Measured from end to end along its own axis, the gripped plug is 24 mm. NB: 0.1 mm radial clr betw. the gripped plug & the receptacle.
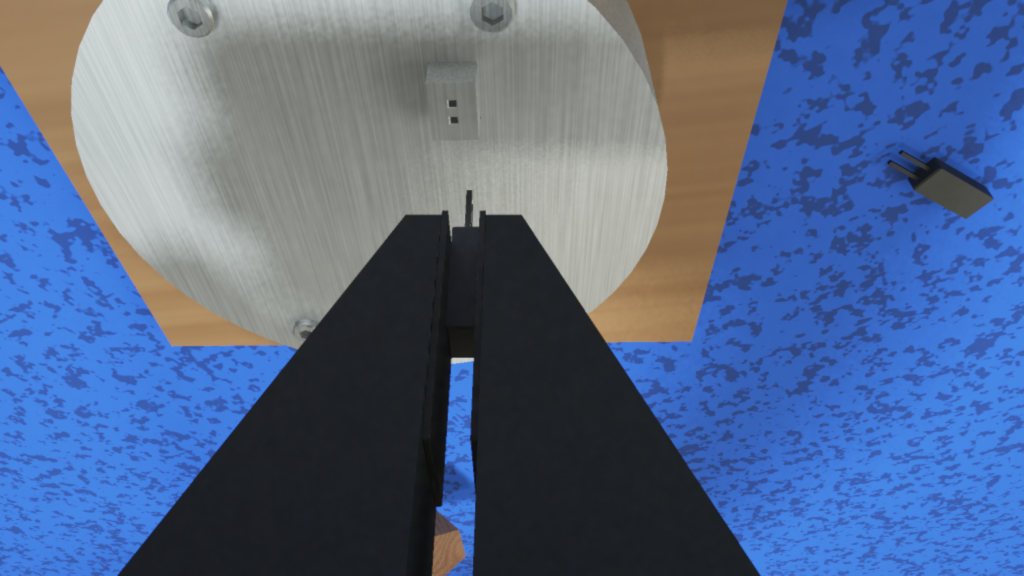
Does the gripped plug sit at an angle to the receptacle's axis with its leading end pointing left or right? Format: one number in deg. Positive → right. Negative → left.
-1
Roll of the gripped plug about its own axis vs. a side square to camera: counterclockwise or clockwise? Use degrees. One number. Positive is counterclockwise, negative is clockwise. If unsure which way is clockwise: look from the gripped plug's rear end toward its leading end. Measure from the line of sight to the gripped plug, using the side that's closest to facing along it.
5
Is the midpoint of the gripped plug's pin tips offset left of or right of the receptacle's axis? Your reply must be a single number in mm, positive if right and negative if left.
3.1
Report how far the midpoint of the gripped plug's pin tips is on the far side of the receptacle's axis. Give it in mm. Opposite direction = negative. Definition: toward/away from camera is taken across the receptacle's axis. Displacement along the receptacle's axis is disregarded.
8.8
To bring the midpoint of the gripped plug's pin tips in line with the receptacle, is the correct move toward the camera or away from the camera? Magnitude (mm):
8.8 mm toward
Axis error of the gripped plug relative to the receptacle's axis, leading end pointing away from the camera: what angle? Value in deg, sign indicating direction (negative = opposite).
-2
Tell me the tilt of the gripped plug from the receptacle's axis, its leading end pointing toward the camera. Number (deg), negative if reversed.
2
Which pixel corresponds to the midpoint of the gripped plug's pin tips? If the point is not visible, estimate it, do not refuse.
(469, 199)
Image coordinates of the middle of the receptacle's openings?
(453, 112)
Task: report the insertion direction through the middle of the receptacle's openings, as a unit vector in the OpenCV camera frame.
[0.00, -0.75, 0.66]
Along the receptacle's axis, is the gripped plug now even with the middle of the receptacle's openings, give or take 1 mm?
No
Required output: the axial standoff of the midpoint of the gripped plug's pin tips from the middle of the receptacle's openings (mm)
6.6
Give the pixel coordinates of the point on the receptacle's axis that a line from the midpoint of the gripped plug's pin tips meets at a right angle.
(450, 143)
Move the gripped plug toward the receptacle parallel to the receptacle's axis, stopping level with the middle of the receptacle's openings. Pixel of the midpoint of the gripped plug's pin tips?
(471, 167)
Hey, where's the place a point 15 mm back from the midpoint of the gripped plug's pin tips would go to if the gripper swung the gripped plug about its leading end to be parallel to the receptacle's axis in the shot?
(465, 282)
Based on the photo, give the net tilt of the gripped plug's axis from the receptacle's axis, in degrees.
2
